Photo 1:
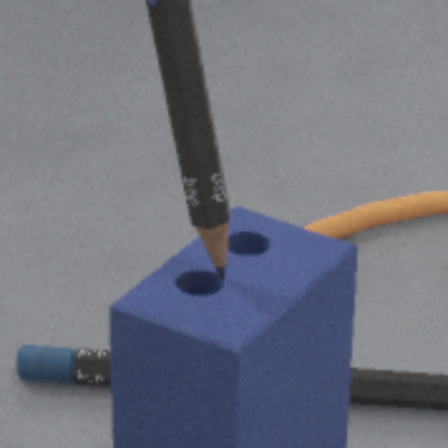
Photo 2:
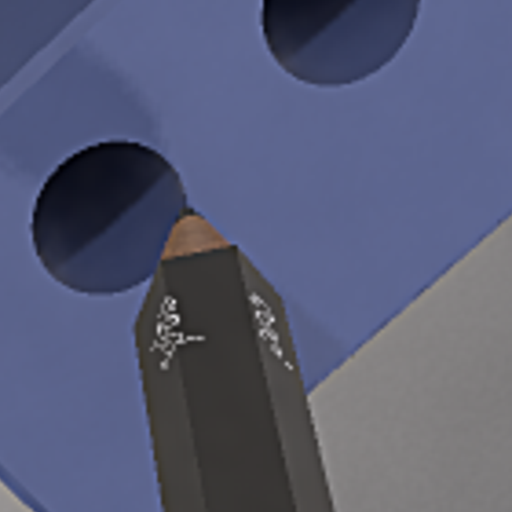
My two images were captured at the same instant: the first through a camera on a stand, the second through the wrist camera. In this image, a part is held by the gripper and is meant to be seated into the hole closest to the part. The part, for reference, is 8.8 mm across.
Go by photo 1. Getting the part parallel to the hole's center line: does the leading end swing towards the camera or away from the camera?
Towards
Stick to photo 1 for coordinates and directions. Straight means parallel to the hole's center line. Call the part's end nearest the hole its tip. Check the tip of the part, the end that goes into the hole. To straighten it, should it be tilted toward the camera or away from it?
Toward the camera
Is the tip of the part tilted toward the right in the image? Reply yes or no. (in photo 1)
yes
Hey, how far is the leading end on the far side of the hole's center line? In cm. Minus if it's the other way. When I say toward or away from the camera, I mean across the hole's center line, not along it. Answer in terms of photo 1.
0.15
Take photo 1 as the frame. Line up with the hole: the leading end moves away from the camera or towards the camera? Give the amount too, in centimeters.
0.15 cm towards
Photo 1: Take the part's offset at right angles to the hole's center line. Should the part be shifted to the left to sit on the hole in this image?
Yes
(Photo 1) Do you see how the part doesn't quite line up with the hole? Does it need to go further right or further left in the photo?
It needs to go further left.
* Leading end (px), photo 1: x=222, y=278
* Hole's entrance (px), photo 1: x=199, y=282
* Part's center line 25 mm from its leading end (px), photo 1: x=202, y=173
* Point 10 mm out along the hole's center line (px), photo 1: x=199, y=240
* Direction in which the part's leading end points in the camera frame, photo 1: [0.10, 0.74, 0.67]
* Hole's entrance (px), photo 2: x=109, y=218
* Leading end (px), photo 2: x=187, y=212
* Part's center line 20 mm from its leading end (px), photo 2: x=215, y=350
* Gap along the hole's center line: 0.02 cm
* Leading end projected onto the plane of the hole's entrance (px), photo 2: x=186, y=211
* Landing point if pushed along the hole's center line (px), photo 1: x=222, y=279
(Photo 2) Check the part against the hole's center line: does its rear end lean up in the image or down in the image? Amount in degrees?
0 degrees
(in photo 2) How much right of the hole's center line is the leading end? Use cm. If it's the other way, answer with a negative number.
0.49
